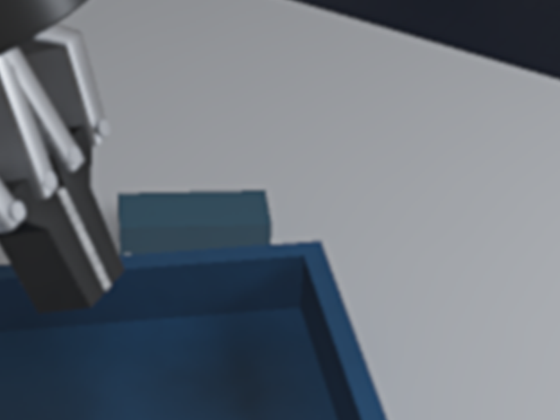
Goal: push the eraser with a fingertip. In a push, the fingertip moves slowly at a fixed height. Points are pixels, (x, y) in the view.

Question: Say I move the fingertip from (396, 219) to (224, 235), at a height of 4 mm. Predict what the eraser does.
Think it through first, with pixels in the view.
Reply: In the view, it goes mostly left.
The center of mass is at (193, 221). Projected to the push's height, it's at (193, 226).
The push's line passes below the center of mass.
Pushing left, below the center of mass, turns it clockwise.
Answer: It slides, and turns clockwise by about 25° (seen from above).
